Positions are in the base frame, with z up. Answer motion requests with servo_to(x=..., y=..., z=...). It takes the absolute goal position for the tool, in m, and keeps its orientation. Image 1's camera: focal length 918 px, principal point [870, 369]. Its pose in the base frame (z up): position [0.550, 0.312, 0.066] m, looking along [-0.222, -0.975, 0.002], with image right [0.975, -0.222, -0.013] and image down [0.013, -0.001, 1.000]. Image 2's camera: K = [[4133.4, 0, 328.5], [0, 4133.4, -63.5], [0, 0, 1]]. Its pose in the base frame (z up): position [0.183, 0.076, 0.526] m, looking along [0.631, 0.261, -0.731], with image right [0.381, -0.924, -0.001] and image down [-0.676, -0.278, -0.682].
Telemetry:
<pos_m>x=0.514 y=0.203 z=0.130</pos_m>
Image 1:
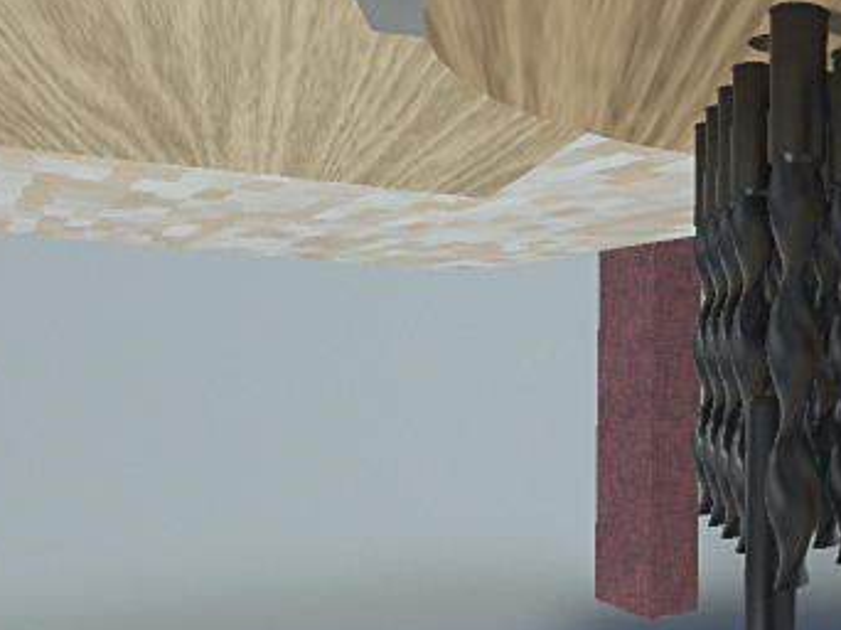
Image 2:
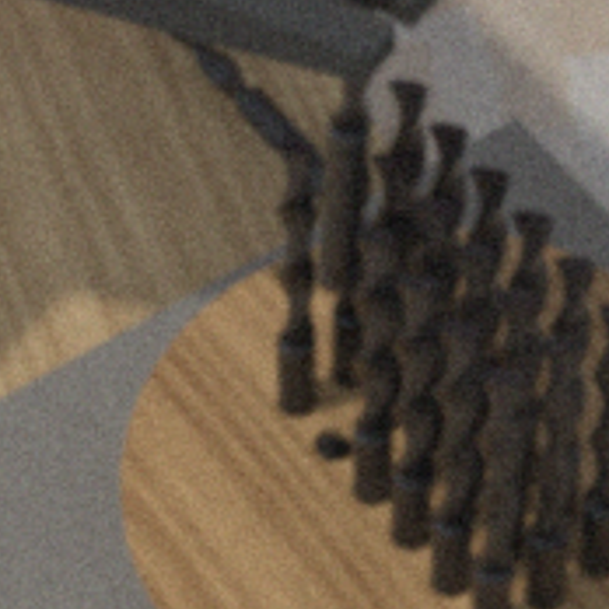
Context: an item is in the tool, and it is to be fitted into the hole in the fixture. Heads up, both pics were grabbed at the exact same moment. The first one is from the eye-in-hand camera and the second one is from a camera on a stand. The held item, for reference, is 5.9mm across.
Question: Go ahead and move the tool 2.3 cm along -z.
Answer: servo_to(x=0.514, y=0.203, z=0.107)
